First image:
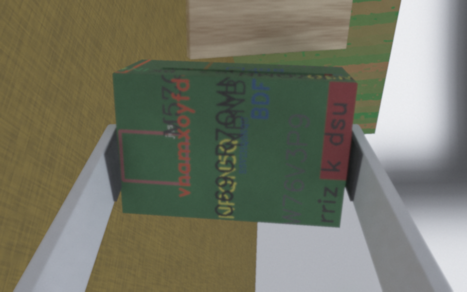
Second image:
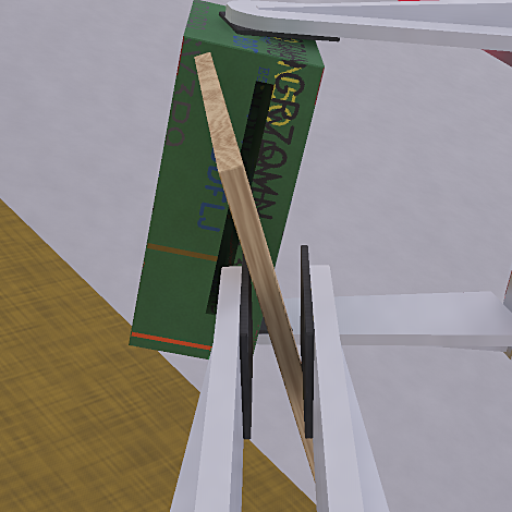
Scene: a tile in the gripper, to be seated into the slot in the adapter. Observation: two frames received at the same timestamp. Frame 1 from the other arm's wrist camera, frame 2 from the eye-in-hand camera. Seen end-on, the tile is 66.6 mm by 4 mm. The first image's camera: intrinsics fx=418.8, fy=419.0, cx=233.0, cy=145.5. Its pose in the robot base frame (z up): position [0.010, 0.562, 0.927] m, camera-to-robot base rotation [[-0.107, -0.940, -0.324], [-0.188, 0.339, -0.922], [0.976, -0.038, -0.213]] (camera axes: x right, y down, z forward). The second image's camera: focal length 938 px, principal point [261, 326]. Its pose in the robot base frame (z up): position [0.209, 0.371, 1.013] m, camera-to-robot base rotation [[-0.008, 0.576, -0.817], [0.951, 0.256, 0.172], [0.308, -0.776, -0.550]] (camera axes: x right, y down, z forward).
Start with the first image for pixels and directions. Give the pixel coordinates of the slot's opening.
[245, 71]
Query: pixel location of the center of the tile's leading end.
[271, 52]
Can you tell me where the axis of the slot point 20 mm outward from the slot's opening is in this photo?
[247, 18]
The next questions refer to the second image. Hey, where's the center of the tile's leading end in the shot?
[240, 180]
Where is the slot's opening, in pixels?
[237, 205]
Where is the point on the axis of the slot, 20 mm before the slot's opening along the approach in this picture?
[237, 234]
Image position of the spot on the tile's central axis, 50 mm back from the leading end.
[261, 260]
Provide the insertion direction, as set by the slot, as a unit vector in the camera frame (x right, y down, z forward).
[-0.02, -0.47, 0.88]
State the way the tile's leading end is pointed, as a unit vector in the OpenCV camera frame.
[-0.11, -0.47, 0.87]
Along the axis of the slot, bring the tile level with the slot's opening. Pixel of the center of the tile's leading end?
[240, 171]
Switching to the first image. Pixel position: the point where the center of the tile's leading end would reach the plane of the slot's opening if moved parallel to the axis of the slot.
[270, 72]
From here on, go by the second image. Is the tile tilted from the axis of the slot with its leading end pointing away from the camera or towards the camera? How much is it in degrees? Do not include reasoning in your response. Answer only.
towards, 1°
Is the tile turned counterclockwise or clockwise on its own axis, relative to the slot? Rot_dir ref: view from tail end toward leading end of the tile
counterclockwise
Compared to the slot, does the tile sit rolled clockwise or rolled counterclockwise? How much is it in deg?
counterclockwise, 28°
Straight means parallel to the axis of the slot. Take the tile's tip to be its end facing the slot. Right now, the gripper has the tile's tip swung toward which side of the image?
Left
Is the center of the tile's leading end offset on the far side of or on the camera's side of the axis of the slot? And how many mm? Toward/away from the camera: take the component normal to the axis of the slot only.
camera's side, 10 mm
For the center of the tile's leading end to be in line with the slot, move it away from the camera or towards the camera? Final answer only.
away
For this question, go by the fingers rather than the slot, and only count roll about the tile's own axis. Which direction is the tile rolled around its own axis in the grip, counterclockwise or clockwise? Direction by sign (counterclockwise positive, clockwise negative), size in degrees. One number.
+14
